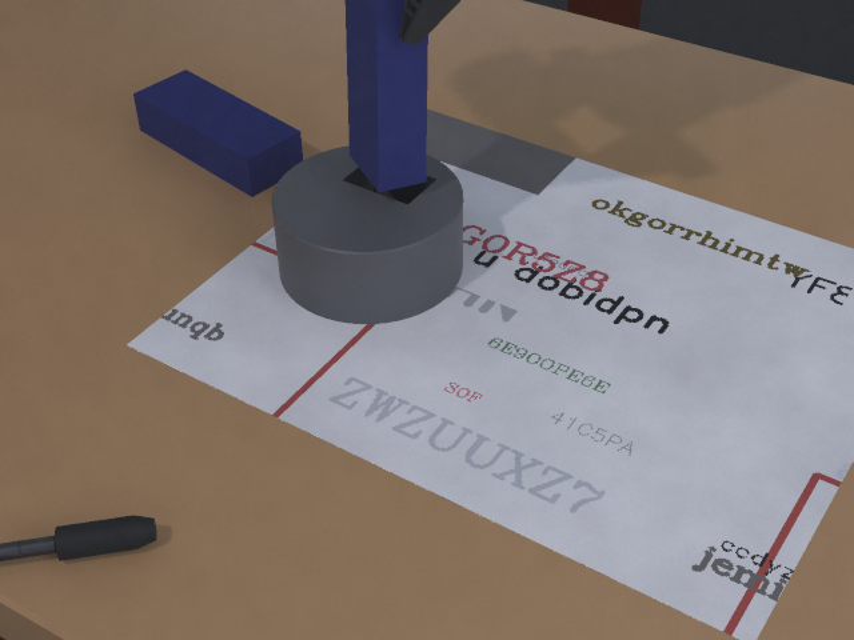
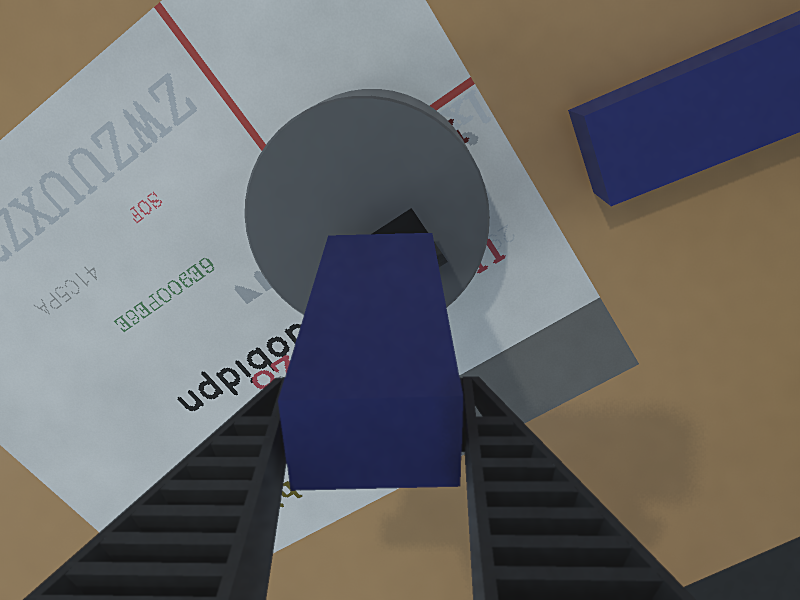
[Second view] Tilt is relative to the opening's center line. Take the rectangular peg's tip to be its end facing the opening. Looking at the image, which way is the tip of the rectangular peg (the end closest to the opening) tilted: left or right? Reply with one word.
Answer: left
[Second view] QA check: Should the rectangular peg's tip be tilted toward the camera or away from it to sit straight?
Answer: The tip should be tilted 2° away from the camera.
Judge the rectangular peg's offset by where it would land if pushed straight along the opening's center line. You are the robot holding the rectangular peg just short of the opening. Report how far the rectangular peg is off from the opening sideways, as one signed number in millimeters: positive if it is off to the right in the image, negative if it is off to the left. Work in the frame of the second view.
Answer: -2.0 mm
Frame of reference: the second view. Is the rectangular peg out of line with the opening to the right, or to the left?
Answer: left
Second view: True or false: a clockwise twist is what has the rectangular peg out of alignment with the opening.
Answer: True
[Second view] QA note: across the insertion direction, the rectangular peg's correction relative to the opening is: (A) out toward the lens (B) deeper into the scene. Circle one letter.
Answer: B
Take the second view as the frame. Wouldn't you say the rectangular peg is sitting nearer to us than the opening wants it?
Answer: Yes
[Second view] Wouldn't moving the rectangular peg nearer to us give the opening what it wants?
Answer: No
